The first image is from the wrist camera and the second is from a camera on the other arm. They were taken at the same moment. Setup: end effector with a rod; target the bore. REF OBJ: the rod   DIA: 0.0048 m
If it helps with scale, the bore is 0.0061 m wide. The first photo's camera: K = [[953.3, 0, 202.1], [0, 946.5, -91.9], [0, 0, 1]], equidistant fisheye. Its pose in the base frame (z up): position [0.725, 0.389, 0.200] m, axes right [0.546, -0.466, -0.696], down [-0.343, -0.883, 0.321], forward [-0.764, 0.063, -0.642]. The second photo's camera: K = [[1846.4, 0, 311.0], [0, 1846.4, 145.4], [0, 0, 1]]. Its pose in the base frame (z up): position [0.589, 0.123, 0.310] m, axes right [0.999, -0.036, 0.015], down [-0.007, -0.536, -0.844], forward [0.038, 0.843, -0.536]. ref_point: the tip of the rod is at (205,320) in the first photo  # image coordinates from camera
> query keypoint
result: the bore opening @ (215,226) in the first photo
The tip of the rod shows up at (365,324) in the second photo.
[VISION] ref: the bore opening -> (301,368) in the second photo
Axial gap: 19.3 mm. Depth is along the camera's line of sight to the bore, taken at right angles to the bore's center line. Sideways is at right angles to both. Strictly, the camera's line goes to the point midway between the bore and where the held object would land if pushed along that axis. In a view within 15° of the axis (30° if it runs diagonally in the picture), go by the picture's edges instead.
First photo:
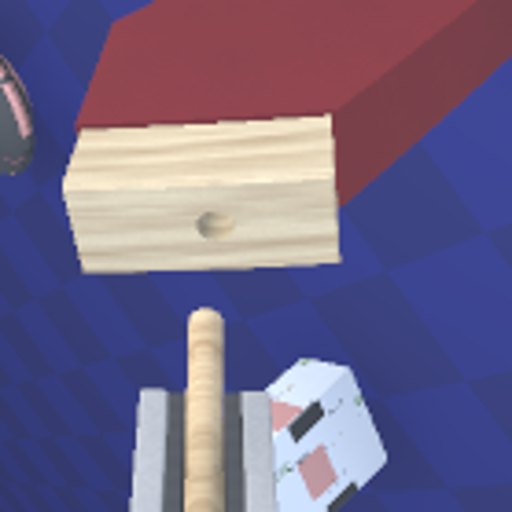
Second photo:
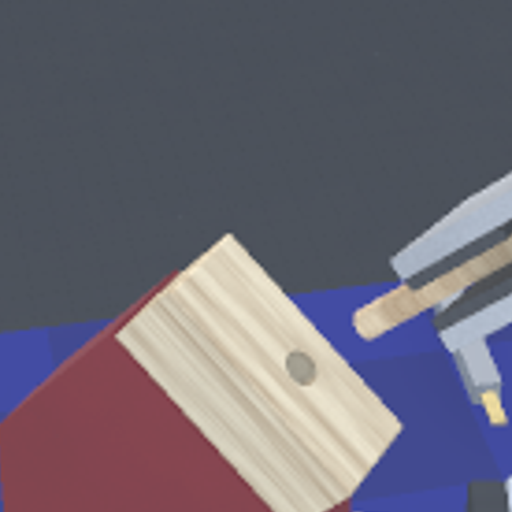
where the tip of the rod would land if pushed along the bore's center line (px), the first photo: (215,236)
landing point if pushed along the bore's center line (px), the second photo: (293,374)
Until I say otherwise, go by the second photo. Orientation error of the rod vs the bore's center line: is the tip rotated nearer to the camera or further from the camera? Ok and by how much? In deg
nearer, 2°
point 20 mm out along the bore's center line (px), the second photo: (376,316)
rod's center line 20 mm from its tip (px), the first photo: (204,423)
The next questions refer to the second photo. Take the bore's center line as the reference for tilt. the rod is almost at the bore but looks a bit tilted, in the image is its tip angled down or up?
its tip is angled up.
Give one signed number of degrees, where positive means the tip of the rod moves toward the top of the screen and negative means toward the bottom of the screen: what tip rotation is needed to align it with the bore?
-4
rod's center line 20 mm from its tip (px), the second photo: (455,273)
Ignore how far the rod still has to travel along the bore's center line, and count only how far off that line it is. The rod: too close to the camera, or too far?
Too close
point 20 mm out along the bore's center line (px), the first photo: (205,313)
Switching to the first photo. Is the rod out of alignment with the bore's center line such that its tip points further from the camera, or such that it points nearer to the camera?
further
